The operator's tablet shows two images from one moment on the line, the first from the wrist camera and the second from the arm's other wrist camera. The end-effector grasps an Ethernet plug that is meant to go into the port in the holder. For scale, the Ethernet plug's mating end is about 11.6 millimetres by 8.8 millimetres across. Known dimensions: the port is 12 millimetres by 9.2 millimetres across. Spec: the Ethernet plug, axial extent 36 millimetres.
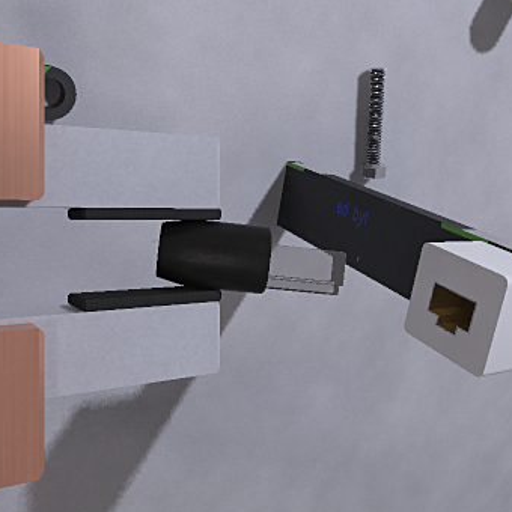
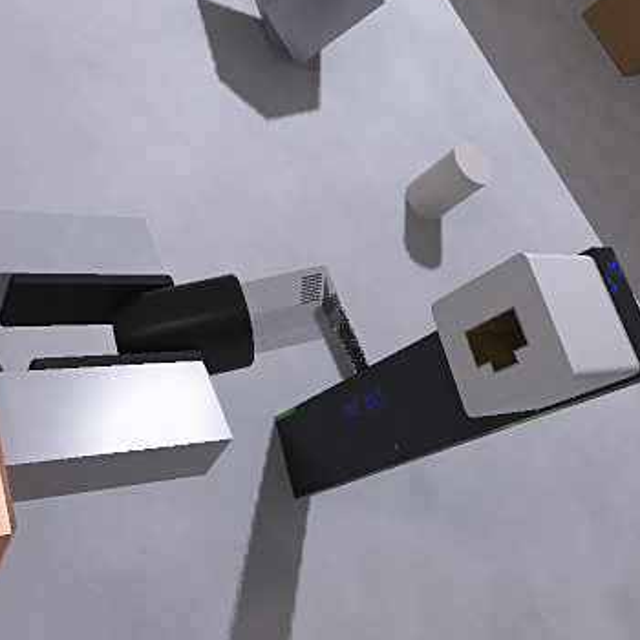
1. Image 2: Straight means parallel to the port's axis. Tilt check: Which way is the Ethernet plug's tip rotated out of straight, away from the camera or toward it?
The tip is rotated 24.6° toward the camera.

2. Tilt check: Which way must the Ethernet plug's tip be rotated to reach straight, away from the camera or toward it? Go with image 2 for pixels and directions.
The tip must be rotated 24.6° away from the camera.

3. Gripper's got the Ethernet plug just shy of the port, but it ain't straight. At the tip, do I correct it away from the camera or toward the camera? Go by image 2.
Away

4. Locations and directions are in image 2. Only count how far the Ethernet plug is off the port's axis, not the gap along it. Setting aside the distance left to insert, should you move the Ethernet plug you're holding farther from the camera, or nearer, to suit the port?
Nearer

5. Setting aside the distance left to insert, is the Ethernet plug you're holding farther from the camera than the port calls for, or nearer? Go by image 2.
Farther

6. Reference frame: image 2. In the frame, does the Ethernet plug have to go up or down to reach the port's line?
It has to go down in the frame.

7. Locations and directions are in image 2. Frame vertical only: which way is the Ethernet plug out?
Toward the top

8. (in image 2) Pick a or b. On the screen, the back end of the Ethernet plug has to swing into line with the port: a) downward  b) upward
b

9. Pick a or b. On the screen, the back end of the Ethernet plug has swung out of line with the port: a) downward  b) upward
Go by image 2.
a
